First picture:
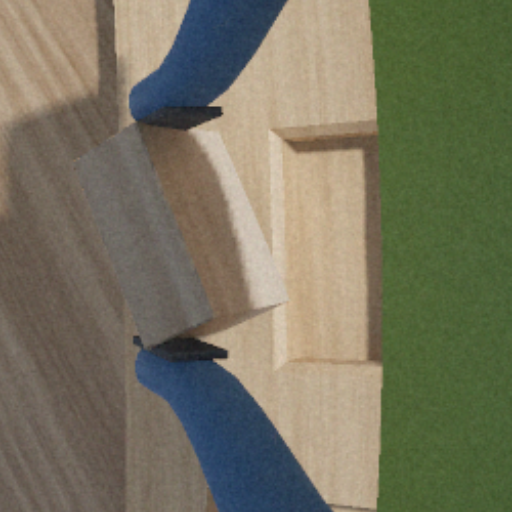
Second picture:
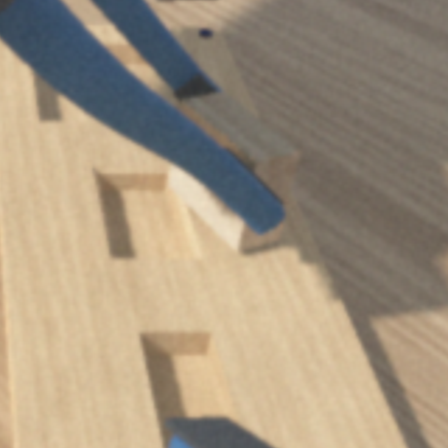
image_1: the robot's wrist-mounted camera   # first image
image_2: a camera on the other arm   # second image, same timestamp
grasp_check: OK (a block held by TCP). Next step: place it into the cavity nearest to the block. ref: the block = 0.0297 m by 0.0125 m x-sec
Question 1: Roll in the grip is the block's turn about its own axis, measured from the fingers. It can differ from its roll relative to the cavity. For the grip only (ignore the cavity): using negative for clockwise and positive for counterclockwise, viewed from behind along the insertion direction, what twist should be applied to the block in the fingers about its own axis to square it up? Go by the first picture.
-23°
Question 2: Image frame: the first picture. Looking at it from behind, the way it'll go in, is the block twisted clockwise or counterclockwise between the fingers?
counterclockwise
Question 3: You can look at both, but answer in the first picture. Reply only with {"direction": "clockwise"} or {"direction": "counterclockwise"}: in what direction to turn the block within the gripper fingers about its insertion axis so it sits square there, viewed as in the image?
{"direction": "clockwise"}
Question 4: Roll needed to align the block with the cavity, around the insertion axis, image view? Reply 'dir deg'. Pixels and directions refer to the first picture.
cw 23
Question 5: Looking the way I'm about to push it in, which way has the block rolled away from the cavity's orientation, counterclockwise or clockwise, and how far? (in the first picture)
Counterclockwise, 23°.
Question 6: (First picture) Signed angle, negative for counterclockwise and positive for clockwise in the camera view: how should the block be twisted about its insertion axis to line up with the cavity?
23°
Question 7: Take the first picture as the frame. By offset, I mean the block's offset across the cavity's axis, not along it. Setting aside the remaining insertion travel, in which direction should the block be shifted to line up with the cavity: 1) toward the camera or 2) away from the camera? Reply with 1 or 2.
1
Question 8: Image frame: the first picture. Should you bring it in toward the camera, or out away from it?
In toward the camera
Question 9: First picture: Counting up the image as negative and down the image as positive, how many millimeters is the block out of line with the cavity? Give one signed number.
-4 mm
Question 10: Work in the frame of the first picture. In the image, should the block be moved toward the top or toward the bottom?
Bottom
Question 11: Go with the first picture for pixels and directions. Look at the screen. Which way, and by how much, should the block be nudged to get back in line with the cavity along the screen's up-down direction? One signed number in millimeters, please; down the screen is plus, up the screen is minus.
+4 mm
